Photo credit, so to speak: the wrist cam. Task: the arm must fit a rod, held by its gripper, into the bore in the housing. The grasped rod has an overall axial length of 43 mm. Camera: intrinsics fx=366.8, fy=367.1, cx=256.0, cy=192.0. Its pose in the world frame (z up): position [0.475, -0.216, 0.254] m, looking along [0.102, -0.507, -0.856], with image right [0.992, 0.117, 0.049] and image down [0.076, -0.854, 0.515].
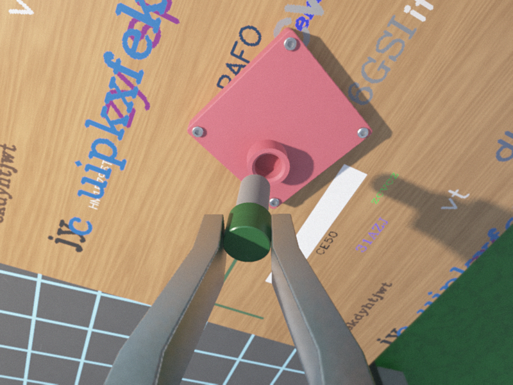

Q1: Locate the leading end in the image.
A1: (255, 187)

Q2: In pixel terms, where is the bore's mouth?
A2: (268, 167)

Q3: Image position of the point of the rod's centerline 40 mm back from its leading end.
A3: (247, 241)

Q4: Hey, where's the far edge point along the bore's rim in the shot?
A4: (270, 179)

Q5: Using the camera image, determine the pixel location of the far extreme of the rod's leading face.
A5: (257, 199)

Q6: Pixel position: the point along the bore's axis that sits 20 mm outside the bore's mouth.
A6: (271, 184)

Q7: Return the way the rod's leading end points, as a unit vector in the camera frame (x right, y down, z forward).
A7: [0.08, -0.56, 0.82]

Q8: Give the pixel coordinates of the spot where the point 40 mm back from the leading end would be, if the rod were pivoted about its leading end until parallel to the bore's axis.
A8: (259, 237)

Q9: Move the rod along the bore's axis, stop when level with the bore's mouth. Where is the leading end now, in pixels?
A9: (252, 153)

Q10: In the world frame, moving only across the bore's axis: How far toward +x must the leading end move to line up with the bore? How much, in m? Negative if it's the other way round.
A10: 0.0110

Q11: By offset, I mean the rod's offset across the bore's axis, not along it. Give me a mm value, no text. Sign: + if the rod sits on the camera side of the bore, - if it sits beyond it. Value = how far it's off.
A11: 11.1

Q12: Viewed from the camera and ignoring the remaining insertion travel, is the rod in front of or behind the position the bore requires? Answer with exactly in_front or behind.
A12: in_front

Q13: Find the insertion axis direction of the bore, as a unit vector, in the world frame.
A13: [0.00, 0.00, -1.00]

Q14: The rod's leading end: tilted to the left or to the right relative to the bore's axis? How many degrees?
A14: Right, 7.8°

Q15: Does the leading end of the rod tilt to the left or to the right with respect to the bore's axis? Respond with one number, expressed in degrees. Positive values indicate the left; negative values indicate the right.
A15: -7.8

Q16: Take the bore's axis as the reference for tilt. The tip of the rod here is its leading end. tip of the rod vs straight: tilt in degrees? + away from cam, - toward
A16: -2.2°

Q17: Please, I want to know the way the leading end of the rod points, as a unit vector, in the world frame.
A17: [0.12, 0.07, -0.99]

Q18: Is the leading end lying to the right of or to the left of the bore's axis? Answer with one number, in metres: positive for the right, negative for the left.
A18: -0.0086

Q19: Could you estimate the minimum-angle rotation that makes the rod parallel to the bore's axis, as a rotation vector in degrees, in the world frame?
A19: [-4, 7, 0]
